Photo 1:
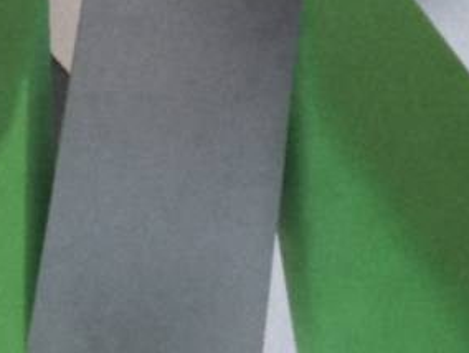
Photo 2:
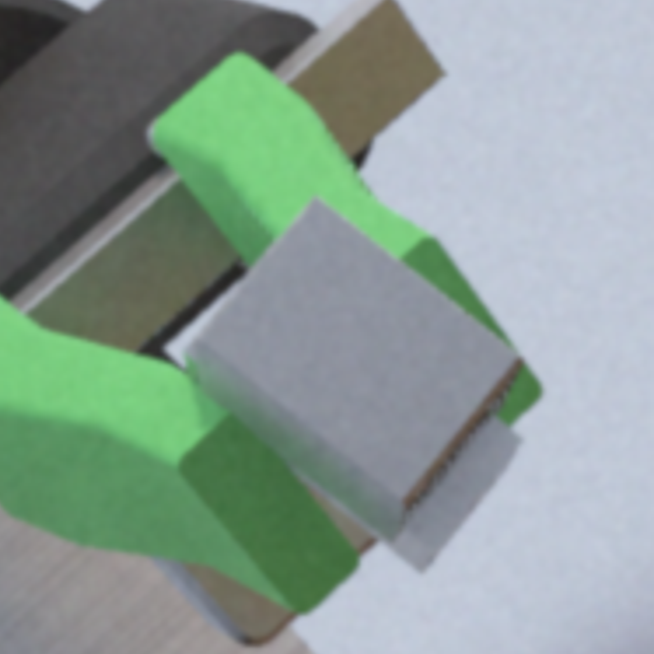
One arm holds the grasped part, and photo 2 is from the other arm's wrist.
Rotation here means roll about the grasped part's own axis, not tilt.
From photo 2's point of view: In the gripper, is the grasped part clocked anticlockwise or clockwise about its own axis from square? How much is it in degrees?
Anticlockwise, 8 degrees

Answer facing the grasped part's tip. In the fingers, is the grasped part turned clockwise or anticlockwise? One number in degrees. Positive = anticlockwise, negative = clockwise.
8

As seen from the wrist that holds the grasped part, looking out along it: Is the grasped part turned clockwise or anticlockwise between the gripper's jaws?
Clockwise

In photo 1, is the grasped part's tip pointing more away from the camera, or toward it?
Away
